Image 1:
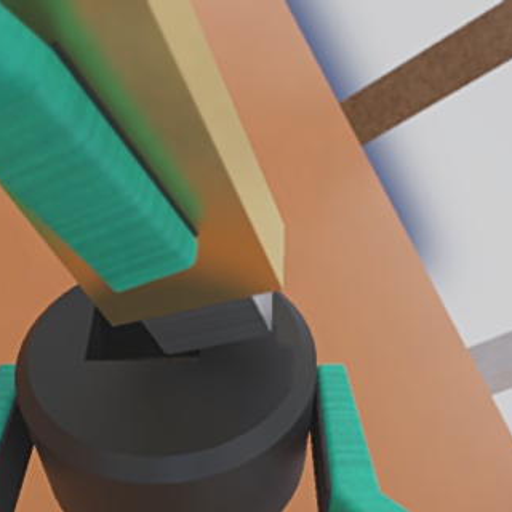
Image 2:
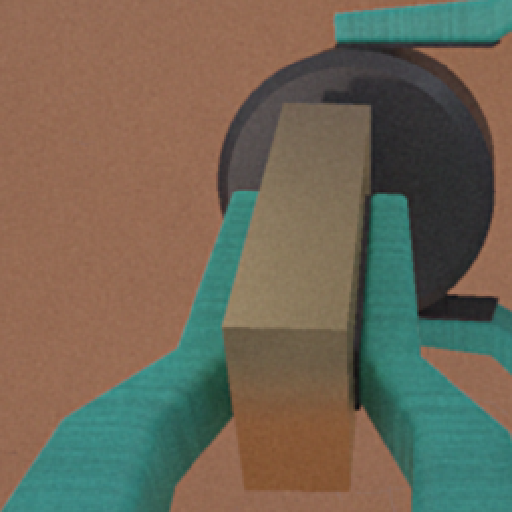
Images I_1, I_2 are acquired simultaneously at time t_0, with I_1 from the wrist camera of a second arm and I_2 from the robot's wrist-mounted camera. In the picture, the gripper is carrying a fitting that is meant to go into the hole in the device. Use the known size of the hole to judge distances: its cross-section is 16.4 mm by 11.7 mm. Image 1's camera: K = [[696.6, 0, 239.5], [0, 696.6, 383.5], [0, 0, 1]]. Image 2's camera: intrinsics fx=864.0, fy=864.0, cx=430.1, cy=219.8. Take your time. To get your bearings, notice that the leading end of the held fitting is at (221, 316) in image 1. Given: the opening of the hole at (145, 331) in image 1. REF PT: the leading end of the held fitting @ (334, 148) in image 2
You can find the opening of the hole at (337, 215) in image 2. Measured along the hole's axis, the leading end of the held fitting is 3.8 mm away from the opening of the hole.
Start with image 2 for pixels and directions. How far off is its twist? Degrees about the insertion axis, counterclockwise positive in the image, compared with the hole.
-4
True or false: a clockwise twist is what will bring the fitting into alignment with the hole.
False
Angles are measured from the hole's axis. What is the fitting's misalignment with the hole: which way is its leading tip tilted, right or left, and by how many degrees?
Left, 4 degrees
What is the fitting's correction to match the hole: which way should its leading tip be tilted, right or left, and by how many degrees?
Right, 4 degrees
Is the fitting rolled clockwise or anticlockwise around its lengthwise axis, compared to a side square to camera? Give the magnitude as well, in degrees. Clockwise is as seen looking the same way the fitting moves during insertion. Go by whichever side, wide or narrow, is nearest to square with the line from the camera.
anticlockwise, 9 degrees
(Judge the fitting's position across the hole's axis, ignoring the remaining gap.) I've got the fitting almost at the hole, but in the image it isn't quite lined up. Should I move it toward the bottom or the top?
bottom
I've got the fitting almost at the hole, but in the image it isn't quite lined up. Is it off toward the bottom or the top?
top
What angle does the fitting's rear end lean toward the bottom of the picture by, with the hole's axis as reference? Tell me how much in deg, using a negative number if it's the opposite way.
21
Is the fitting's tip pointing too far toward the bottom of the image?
No
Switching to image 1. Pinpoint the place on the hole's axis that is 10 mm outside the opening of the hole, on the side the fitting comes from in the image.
(137, 280)
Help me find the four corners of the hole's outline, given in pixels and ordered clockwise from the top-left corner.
(95, 304), (202, 304), (199, 360), (84, 360)
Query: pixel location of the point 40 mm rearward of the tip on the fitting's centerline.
(71, 64)
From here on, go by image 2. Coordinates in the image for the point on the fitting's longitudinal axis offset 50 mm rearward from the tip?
(293, 403)
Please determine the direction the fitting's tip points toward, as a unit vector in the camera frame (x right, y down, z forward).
[-0.01, -0.59, 0.81]
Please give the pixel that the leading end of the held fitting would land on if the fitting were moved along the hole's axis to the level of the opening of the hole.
(338, 144)
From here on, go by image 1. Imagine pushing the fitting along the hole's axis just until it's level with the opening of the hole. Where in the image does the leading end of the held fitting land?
(222, 334)
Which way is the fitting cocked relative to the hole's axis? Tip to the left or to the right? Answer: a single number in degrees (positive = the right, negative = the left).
21
